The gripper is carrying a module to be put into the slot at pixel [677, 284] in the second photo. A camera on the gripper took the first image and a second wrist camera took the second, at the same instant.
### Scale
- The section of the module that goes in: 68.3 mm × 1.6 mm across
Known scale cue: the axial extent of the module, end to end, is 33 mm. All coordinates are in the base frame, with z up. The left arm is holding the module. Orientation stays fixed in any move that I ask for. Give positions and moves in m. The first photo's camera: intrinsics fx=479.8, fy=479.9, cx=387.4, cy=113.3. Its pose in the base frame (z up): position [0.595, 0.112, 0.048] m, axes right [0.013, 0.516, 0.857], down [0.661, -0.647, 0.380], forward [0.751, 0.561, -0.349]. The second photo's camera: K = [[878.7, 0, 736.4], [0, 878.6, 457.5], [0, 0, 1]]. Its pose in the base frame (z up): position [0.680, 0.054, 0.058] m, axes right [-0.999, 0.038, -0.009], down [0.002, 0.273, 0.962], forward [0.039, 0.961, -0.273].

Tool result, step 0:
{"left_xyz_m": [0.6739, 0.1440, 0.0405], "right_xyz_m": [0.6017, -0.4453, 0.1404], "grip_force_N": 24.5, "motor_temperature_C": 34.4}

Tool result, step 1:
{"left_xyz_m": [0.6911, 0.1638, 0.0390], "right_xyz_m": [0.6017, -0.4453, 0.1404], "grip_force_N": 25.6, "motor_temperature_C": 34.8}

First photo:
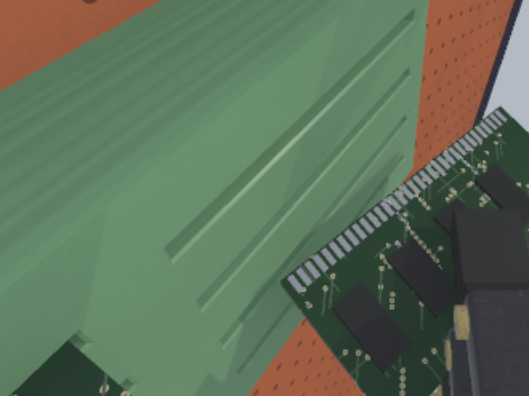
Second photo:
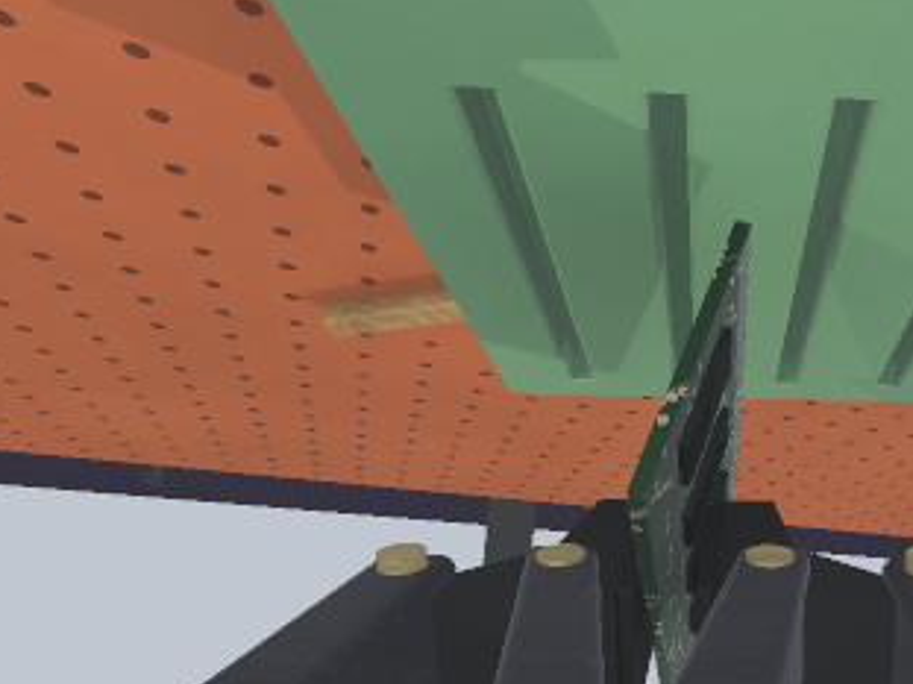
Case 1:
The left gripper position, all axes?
[0.6911, 0.1638, 0.0390]
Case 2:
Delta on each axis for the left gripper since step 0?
[0.0172, 0.0198, -0.0015]
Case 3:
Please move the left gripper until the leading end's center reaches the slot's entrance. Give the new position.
[0.6980, 0.1528, 0.0260]
